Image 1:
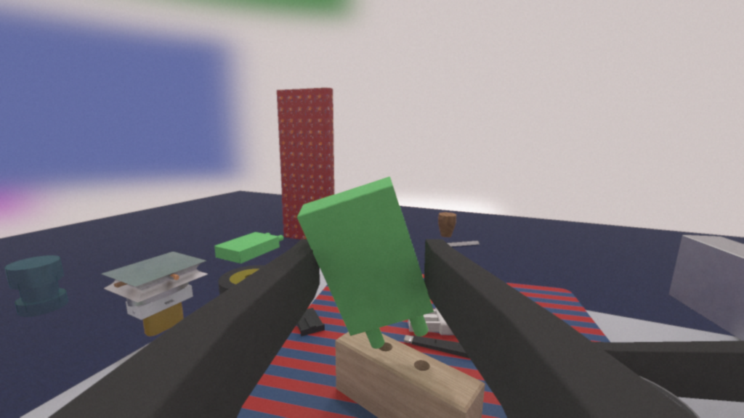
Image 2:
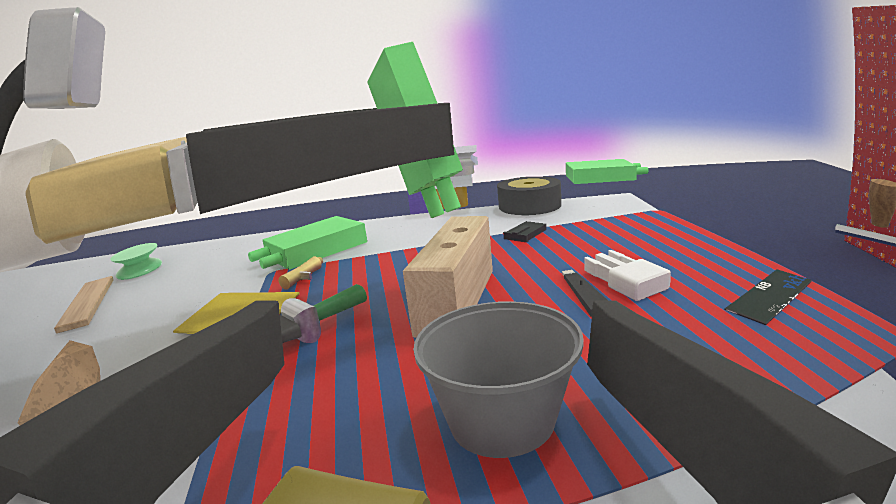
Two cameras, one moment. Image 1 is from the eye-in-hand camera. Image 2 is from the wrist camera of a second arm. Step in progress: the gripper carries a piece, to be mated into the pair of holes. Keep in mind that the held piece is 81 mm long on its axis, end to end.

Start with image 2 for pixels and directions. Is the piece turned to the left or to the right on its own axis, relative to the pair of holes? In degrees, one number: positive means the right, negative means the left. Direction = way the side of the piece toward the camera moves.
40

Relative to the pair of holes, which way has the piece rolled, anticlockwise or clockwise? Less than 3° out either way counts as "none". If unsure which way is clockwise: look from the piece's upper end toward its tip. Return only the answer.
Anticlockwise
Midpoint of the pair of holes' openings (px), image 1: [402, 355]
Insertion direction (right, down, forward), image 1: [-0.01, 0.98, 0.22]

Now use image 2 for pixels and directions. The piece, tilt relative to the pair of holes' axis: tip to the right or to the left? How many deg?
Right, 14°

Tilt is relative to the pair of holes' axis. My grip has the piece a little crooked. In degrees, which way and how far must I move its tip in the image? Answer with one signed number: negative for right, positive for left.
14°
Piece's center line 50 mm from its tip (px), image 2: [409, 118]
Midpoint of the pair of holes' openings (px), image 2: [454, 237]
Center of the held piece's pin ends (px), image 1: [399, 337]
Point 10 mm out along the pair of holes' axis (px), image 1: [403, 338]
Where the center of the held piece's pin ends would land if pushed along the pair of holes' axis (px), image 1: [399, 358]
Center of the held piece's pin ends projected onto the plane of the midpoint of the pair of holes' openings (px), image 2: [448, 237]

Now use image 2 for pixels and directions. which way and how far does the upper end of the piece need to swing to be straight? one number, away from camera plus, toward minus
-15°
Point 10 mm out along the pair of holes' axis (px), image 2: [452, 217]

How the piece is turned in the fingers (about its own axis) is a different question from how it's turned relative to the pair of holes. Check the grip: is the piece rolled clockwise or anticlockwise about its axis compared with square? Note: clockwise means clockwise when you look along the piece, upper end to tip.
Anticlockwise
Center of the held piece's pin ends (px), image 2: [445, 213]
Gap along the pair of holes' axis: 0.0123 m
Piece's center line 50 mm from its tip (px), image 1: [368, 256]

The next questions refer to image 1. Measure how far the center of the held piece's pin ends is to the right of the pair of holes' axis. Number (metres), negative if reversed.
-0.0020

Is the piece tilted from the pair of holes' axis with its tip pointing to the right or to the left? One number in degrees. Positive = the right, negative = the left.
18

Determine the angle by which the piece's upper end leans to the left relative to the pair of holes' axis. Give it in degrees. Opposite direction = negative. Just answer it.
18
